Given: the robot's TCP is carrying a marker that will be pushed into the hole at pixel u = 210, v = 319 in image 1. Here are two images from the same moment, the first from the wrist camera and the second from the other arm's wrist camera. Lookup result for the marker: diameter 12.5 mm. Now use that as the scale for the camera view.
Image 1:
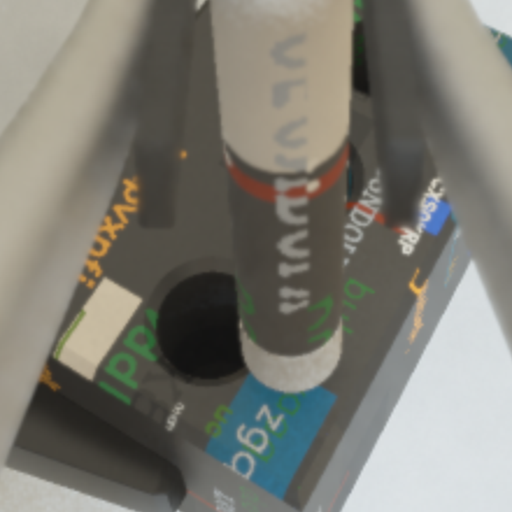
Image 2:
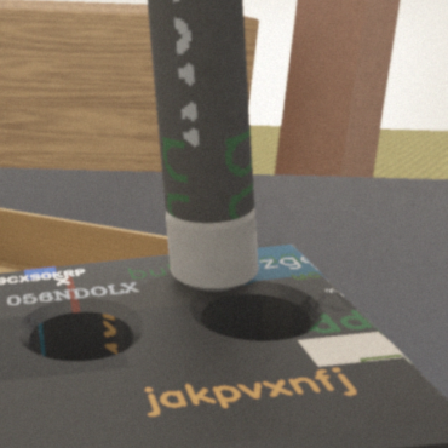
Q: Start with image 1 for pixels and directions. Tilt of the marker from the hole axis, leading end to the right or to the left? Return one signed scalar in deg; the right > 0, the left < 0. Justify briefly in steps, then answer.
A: Leading end at (291, 345)
50 mm back along its center line: (285, 125)
If it were straight, that would be at (292, 143)
The difference has a component of 5.6 px to the left
At about 10.23 px/mm, that's 5.6 / 10.23 = 0.5 mm
Its rear end leans asin(0.5 / 50) = 1° that way, so its leading end points to the right
So: +1
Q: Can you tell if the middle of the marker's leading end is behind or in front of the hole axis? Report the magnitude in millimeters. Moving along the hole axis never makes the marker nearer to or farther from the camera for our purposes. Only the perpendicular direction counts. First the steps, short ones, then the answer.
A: Image 1: leading end at (291, 345), hole at (210, 319)
Image 2: leading end at (214, 273), hole at (254, 308)
Let g be the gap along the axis, d the offset away from image 1's camera, and s the offset to the right in image 1
s ≈ 10.1 mm
In image 1 it looks -4.5 mm out along the axis: 0.39 g + 0.92 d - 0.07 s = -4.5
In image 2 it looks 4.8 mm out along the axis: 0.88 g - 0.37 d + 0.28 s = 4.8
Solving: g = 0.4 mm, d = -4.3 mm
So: in front, 4.3 mm
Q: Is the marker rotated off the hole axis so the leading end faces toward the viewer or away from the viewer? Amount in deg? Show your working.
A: Leading end at (291, 345)
50 mm back along its center line: (285, 125)
If it were straight, that would be at (292, 143)
The difference has a component of 18.6 px away from the viewer
At about 9.05 px/mm, that's 18.6 / 9.05 = 2.1 mm
Its rear end leans asin(2.1 / 50) = 2° that way, so its leading end points toward the viewer
So: toward, 2°
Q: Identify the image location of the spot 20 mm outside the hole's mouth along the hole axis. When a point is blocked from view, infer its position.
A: (202, 249)
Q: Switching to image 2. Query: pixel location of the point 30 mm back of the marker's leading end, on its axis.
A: (200, 78)
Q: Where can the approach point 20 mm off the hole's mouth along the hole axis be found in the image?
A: (249, 168)
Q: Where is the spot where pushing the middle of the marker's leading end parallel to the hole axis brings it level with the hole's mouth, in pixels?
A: (214, 276)
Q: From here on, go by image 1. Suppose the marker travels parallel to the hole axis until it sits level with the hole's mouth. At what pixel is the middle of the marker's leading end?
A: (291, 347)
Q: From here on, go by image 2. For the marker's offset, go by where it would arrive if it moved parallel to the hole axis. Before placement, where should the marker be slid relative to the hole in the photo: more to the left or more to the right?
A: It should be slid more to the right.
